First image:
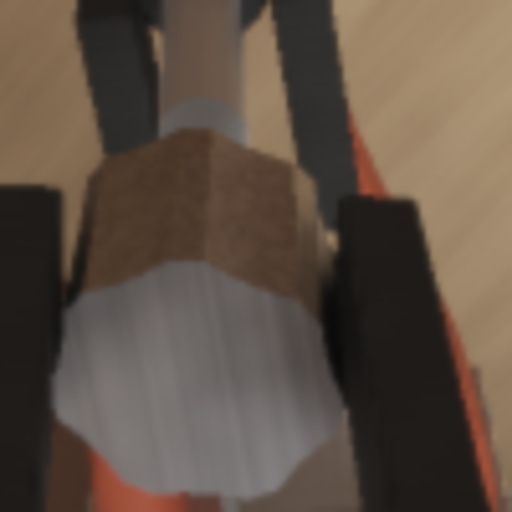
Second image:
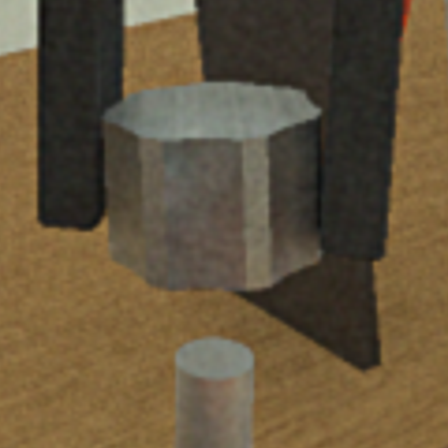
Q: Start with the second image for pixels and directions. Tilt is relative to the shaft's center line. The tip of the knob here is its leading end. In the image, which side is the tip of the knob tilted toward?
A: Right
